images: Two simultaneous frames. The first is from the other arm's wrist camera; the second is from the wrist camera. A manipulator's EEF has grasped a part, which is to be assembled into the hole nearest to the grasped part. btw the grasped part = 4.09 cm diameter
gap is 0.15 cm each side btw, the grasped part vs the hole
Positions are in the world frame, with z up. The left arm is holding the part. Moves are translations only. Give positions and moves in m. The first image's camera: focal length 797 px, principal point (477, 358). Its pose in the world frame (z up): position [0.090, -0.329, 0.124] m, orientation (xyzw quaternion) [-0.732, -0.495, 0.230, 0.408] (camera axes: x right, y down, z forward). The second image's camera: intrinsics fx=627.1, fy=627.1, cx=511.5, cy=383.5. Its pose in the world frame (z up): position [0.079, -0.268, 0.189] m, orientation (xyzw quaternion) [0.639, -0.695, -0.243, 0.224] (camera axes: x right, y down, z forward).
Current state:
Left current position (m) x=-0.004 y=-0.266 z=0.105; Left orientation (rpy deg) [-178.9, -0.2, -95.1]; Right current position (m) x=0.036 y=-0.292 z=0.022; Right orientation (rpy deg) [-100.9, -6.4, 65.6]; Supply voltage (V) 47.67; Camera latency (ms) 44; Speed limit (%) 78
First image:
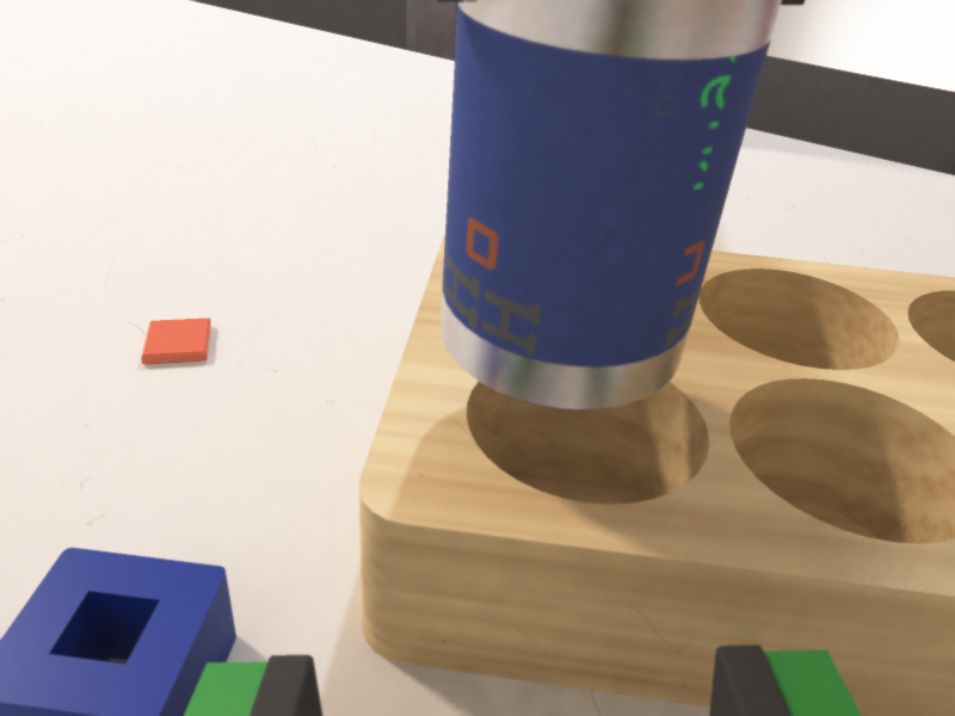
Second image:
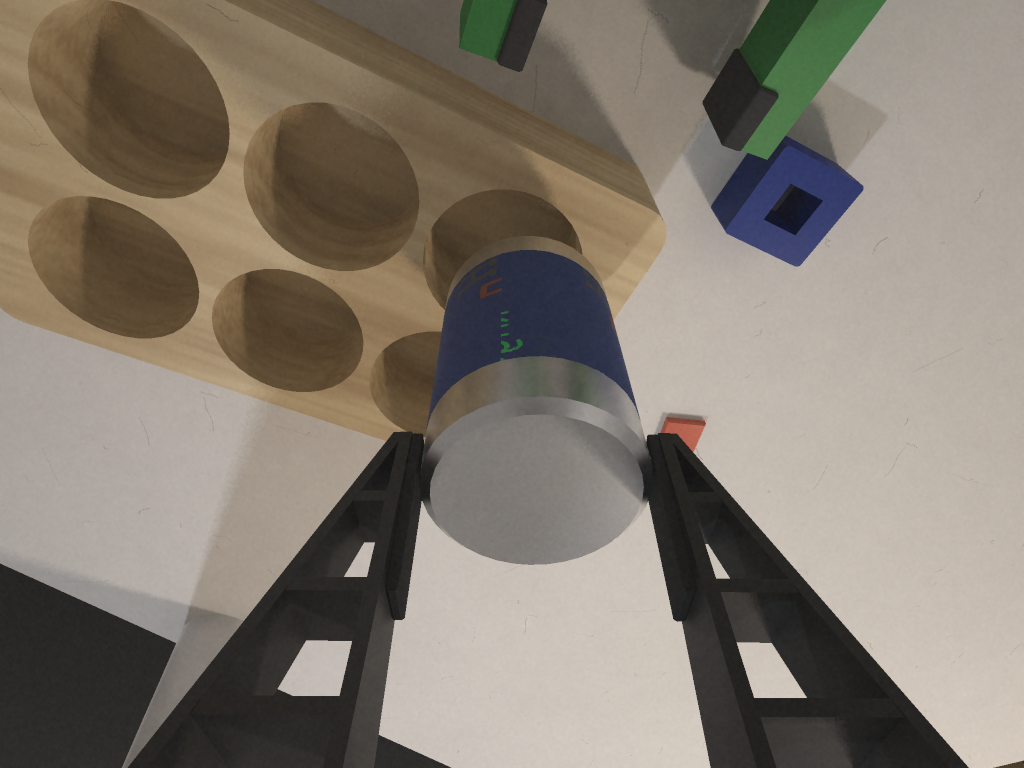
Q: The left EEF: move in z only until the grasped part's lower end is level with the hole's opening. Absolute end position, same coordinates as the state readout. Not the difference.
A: x=-0.004 y=-0.266 z=0.090
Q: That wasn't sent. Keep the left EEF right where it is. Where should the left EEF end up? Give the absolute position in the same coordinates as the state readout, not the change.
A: x=-0.004 y=-0.266 z=0.105
